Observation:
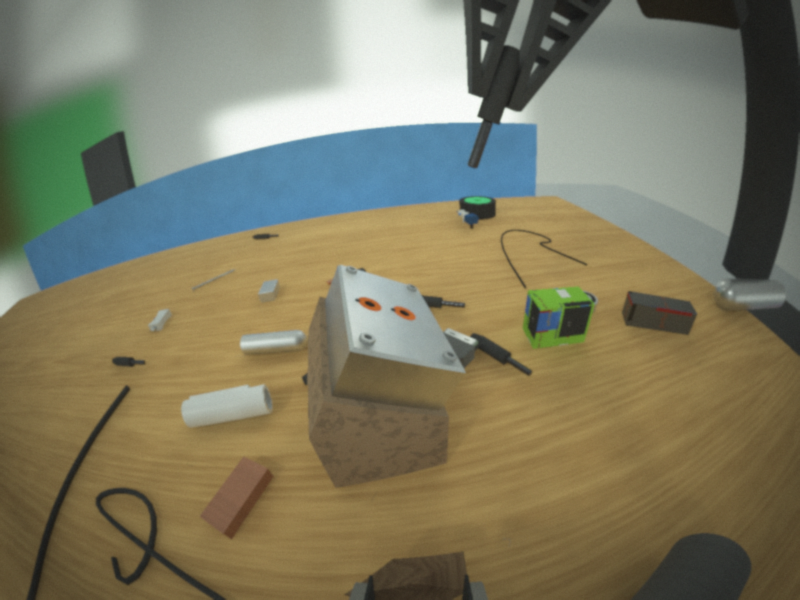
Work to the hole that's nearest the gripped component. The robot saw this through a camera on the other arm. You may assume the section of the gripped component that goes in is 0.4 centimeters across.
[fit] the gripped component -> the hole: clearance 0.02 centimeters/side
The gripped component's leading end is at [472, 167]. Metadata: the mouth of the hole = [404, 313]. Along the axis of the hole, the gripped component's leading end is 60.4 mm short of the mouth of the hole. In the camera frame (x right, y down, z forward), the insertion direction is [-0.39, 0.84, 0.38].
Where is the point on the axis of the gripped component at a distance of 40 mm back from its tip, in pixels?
[506, 65]

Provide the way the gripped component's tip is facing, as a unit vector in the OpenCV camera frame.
[-0.26, 0.80, 0.53]

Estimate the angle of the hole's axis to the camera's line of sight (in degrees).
66°

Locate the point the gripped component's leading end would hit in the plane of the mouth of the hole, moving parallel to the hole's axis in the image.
[404, 309]

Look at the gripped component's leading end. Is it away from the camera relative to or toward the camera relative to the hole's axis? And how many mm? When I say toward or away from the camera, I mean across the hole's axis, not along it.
Away, 3.2 mm

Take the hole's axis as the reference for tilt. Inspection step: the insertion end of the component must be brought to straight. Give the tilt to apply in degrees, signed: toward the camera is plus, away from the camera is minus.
10°

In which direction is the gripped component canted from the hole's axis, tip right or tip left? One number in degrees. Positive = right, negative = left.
6

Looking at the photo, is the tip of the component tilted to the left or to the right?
To the right.

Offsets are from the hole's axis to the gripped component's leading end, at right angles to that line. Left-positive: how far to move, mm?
-0.8 mm

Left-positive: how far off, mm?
0.8 mm
